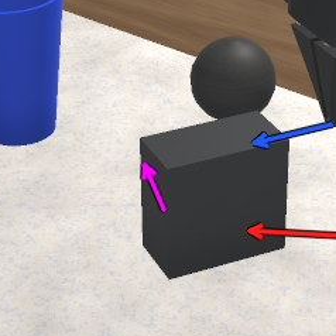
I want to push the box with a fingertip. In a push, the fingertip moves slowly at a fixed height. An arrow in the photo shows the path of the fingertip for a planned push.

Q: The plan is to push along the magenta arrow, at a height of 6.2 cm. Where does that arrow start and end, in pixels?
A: From (164, 209) to (144, 165)

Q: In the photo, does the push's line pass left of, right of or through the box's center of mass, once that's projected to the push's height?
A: Left of it

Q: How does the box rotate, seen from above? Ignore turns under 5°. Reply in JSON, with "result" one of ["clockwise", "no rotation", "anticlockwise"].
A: {"result": "clockwise"}
